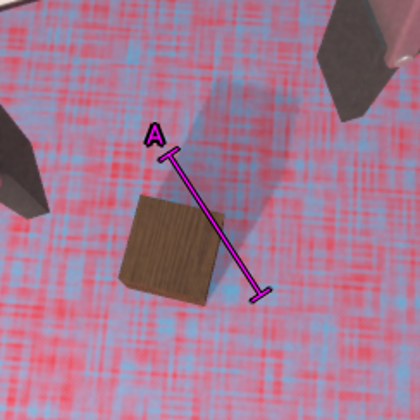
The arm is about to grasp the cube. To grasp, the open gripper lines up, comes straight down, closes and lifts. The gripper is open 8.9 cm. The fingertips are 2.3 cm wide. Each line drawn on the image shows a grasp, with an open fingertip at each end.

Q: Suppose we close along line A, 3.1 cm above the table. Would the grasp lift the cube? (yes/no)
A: no
